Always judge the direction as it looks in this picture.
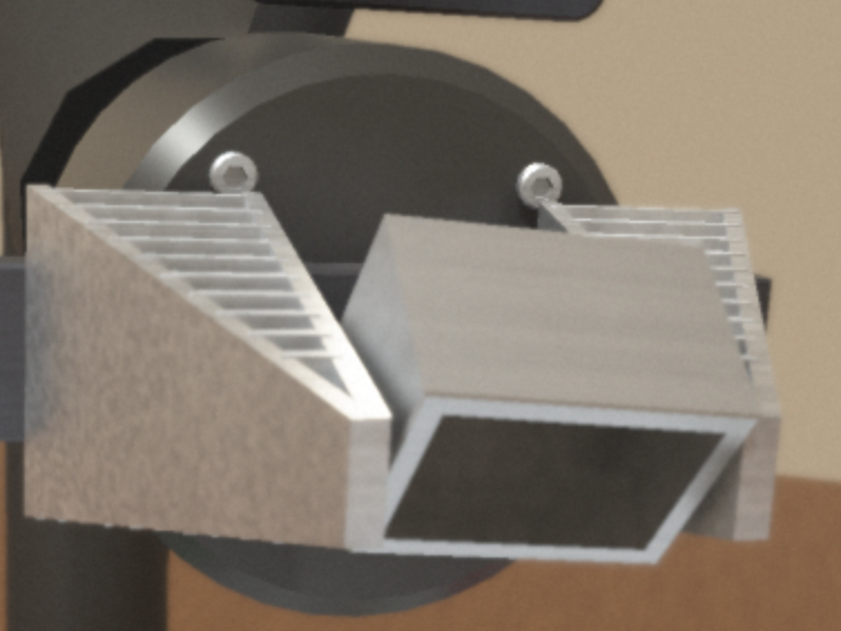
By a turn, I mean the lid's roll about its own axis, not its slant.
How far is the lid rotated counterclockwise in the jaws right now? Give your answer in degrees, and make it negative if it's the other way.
-4.8
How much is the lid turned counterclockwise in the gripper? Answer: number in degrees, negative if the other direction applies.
-4.8
